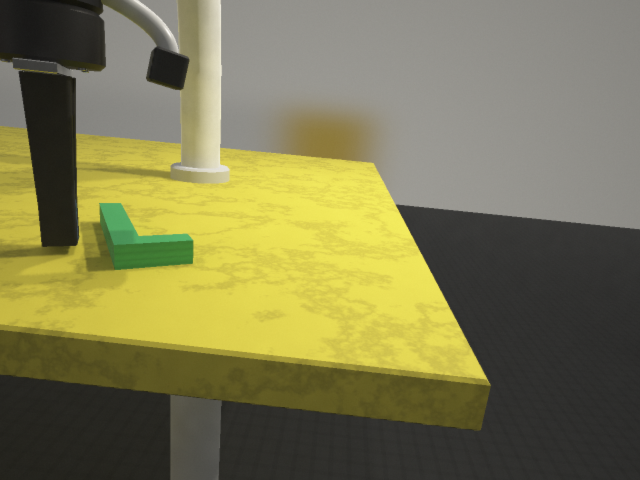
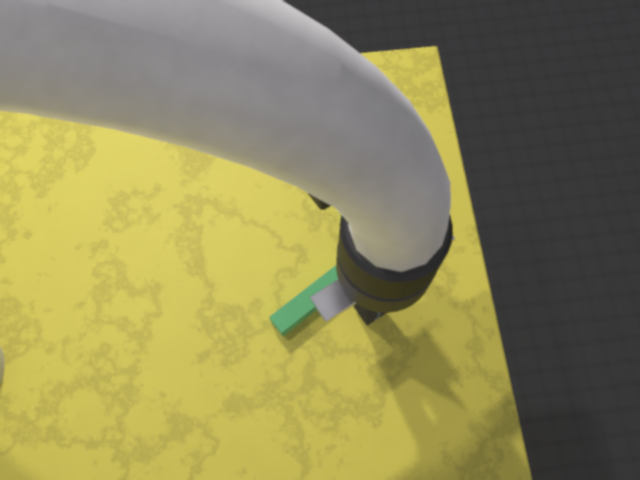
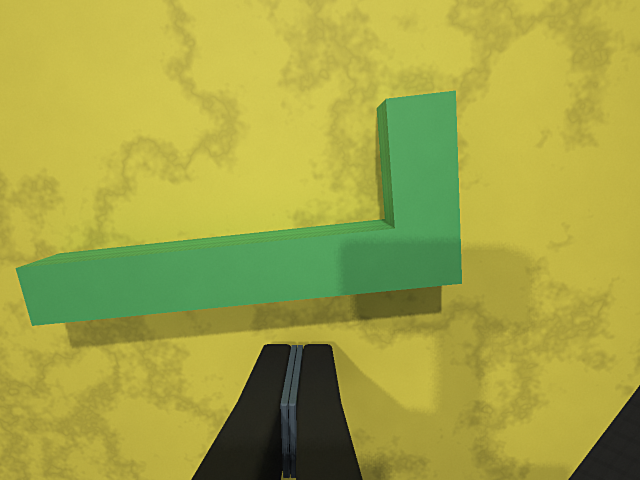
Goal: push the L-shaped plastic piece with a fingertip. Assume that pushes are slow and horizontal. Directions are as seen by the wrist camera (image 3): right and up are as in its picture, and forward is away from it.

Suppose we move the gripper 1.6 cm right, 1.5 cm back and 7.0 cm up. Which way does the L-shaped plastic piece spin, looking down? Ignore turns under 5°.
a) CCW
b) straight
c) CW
a

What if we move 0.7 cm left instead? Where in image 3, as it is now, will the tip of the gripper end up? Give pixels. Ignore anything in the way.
(278, 374)

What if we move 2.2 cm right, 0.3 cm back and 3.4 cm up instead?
(362, 277)
